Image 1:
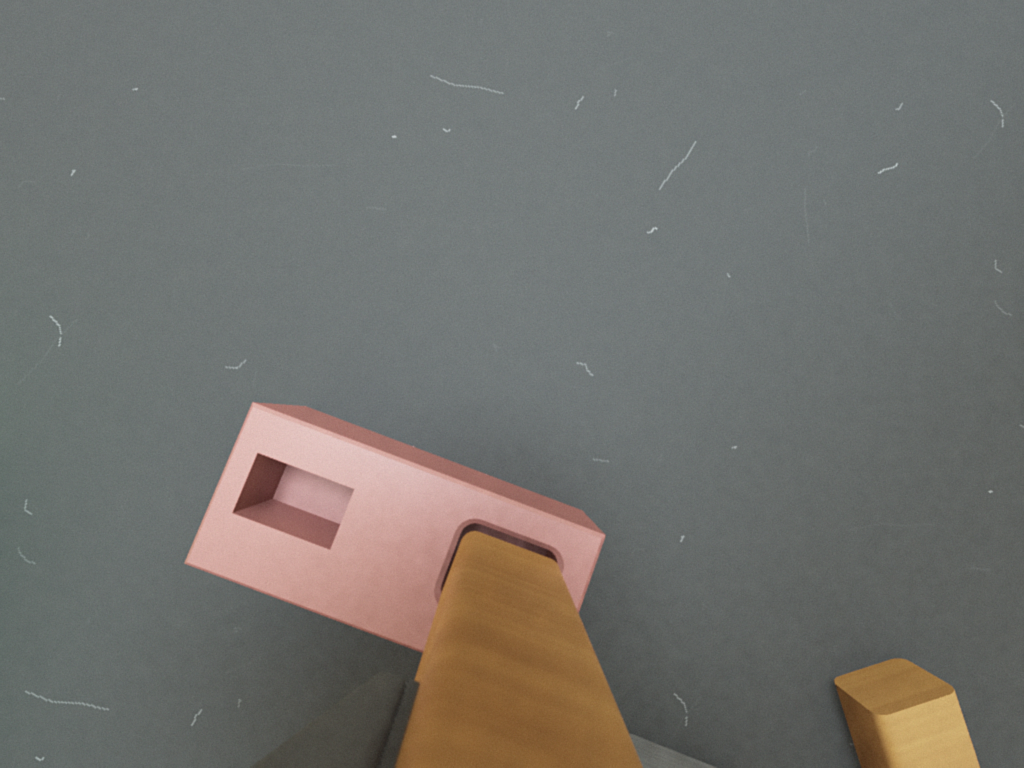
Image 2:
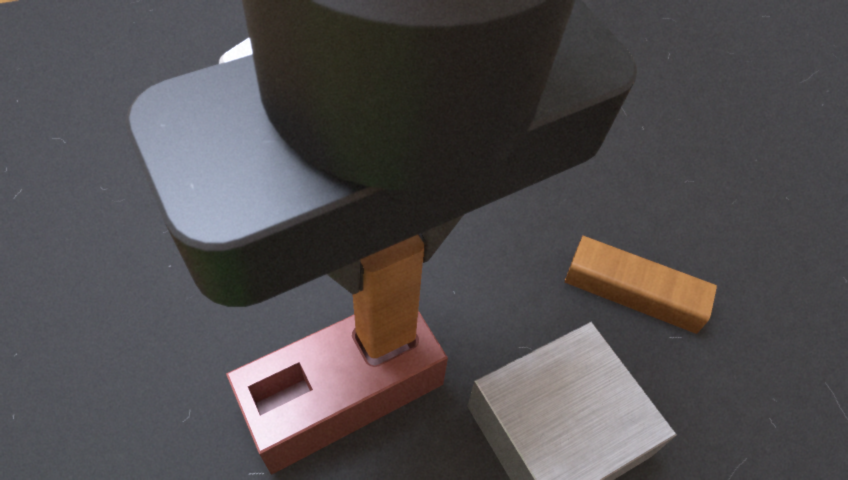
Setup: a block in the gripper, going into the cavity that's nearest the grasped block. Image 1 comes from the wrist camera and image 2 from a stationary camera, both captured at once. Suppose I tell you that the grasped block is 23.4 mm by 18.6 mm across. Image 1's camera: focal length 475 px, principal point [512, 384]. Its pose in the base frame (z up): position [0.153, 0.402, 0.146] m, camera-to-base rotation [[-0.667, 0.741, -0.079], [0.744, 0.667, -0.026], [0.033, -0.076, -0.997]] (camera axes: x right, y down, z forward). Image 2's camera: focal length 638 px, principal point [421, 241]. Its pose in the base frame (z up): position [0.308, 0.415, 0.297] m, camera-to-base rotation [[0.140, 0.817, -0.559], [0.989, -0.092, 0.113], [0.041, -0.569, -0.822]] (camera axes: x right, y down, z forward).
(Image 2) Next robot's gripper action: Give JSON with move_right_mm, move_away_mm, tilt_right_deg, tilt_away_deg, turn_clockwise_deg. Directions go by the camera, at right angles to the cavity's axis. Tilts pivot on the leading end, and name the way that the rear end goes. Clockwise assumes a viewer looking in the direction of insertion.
{"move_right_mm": -0.2, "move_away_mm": -0.1, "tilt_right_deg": 0, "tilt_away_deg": 0, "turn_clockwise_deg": 0}

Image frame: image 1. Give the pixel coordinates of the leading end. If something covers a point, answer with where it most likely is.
[500, 585]

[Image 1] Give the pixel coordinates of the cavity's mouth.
[499, 578]

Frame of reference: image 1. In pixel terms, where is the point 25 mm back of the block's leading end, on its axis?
[501, 637]

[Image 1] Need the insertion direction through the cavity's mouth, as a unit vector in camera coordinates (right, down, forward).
[-0.03, 0.08, 1.00]

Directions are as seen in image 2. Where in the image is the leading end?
[385, 332]

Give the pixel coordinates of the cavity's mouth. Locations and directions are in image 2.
[385, 337]

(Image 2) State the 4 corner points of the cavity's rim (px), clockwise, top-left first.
[352, 331], [398, 309], [419, 343], [371, 366]

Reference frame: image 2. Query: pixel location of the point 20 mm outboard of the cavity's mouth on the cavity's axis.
[385, 316]

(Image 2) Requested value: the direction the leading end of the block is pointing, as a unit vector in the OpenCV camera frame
[-0.05, 0.56, 0.82]

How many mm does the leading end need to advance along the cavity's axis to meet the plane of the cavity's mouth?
5 mm

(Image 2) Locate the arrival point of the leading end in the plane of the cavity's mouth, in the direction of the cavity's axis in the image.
[385, 337]

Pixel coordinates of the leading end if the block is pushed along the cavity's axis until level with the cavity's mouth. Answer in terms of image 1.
[500, 578]

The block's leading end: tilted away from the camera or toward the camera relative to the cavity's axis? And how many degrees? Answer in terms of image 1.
0°
